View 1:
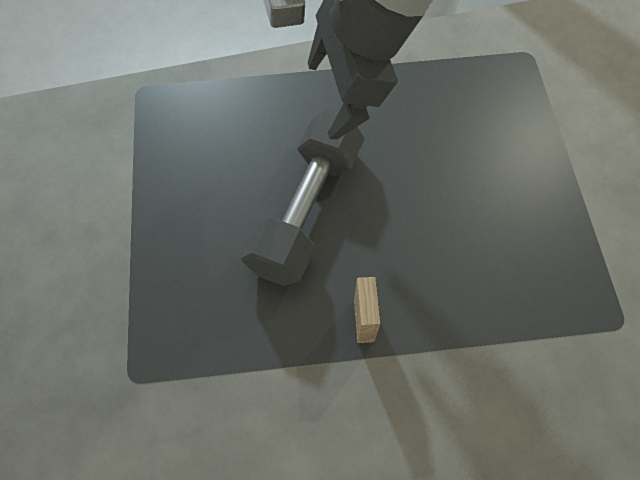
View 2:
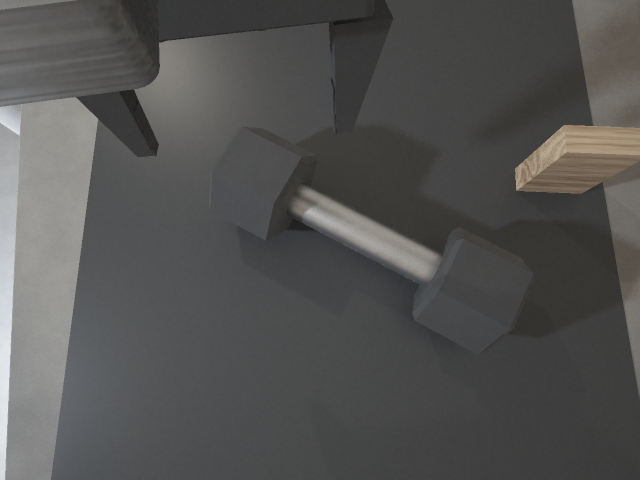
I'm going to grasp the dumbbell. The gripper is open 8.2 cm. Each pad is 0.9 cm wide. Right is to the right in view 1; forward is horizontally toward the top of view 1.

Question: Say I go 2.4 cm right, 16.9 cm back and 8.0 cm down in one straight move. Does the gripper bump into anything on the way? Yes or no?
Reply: Yes
